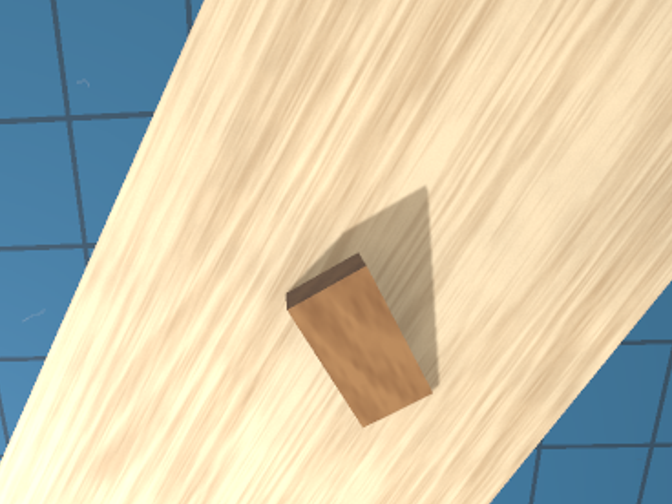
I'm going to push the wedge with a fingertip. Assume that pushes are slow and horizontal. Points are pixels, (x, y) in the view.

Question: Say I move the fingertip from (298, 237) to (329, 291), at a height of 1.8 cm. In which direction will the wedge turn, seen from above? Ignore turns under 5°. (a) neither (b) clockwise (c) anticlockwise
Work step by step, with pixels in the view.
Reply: In the view, it goes mostly down.
The center of mass is at (352, 331). Projected to the push's height, it's at (355, 338).
The push's line passes through the center of mass.
Pushing down, through the center of mass, slides it with almost no turn.
Answer: a
